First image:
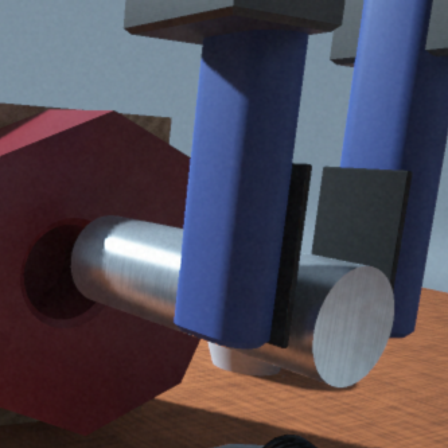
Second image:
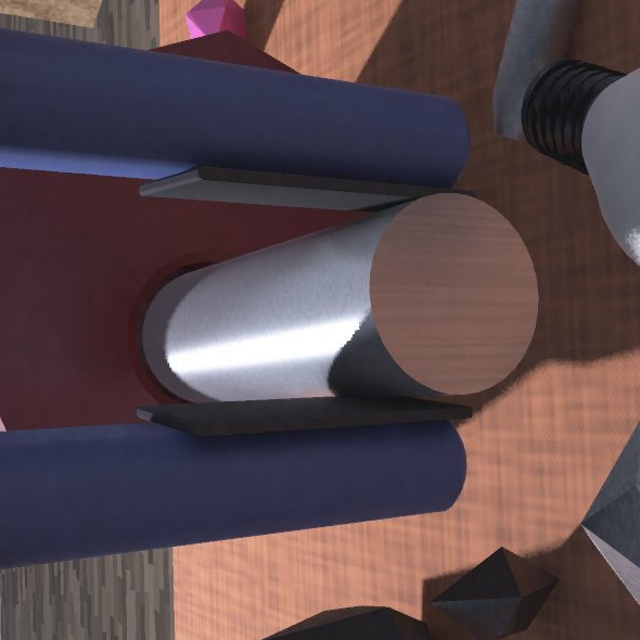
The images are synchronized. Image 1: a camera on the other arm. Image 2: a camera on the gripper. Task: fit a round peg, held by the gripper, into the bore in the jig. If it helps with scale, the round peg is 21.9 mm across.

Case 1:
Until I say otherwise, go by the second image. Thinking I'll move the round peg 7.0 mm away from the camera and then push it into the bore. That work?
Not yet. Swing the round peg's back end 6° down in the image, pivoting on its tip. Then make that move, and slide it straight in.
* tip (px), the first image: [106, 258]
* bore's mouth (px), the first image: [70, 274]
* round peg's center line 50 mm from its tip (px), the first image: [260, 301]
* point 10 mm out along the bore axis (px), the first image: [89, 281]
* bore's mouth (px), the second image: [214, 334]
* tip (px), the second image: [211, 336]
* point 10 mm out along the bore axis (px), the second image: [236, 336]
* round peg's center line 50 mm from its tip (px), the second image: [361, 310]
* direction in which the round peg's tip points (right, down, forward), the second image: [-0.62, 0.09, 0.78]
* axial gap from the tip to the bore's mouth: 16.9 mm
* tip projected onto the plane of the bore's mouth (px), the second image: [175, 333]
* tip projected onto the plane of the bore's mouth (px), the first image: [73, 248]

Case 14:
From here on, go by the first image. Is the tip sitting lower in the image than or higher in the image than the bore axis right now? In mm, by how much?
higher, 6.8 mm

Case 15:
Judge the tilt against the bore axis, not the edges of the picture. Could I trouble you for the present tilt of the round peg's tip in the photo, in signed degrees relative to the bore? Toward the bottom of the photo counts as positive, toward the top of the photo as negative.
+2°

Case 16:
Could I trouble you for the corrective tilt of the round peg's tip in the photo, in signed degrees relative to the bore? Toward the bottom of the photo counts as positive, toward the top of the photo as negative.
-2°
